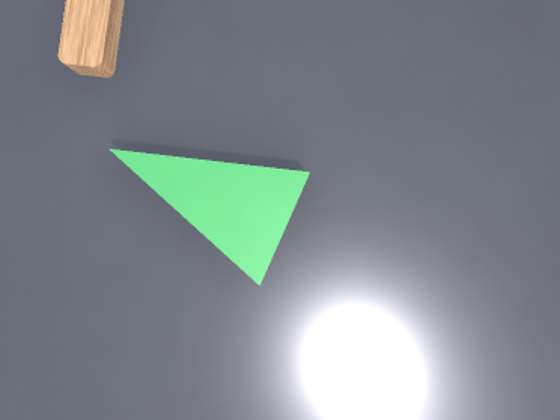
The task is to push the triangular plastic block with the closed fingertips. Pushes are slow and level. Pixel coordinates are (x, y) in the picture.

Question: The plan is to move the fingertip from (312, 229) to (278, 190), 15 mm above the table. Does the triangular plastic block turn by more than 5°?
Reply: Yes
